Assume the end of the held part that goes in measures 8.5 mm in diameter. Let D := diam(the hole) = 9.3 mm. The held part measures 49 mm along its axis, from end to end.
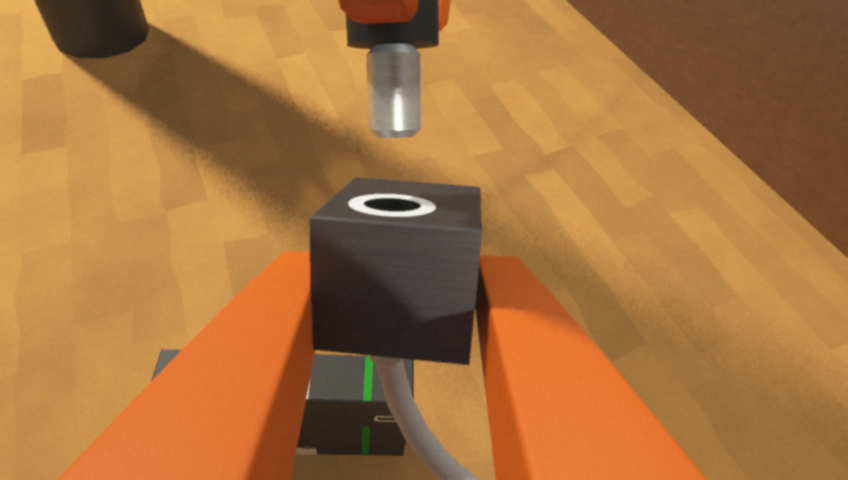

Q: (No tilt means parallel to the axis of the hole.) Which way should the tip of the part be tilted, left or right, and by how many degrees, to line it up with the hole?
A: Left, 4 degrees
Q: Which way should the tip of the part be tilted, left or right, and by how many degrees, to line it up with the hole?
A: Left, 4 degrees
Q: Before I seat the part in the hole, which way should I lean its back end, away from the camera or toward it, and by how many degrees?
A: Toward the camera, by 3 degrees.
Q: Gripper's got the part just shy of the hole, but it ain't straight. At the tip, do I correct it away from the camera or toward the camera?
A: Away
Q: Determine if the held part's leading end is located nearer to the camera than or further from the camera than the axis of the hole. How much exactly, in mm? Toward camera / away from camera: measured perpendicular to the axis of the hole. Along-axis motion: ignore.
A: further, 5.1 mm
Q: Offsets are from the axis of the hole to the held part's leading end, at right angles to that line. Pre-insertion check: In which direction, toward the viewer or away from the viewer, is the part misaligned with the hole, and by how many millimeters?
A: Away from the viewer, 5.1 mm
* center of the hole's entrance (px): [392, 204]
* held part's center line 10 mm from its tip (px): [393, 72]
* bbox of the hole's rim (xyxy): [363, 197, 421, 212]
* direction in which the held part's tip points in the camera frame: [0.01, 0.97, 0.25]
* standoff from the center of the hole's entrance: 10.1 mm
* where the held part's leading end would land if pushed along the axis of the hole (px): [393, 197]
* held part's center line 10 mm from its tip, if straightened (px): [398, 72]
